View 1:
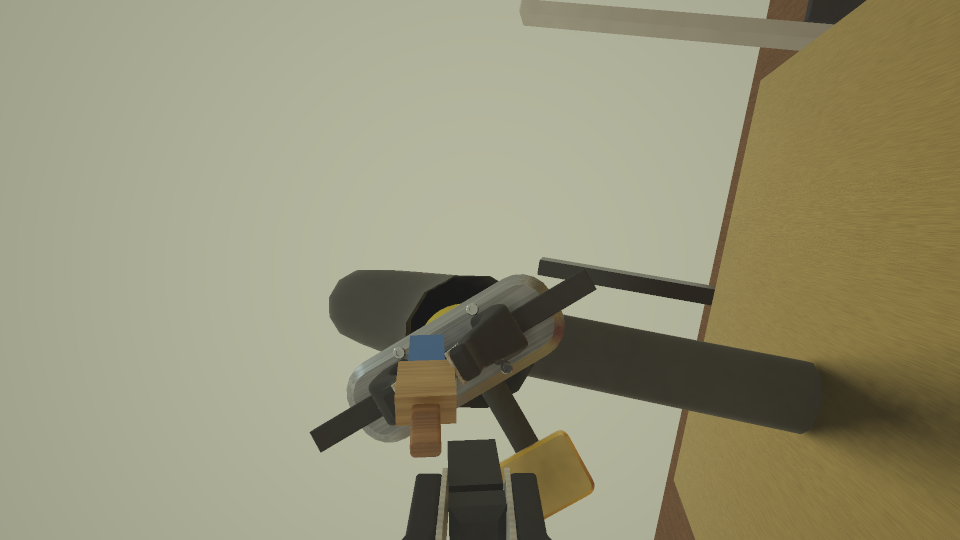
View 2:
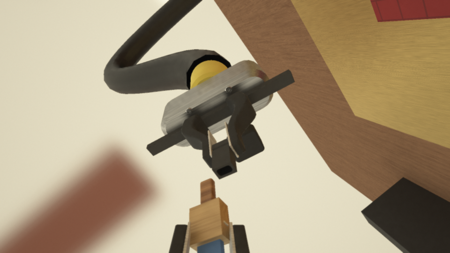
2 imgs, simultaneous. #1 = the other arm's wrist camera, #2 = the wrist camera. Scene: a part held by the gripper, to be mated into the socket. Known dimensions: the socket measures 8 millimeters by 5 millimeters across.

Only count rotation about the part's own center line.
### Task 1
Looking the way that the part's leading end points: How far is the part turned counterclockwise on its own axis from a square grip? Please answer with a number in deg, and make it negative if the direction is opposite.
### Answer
31
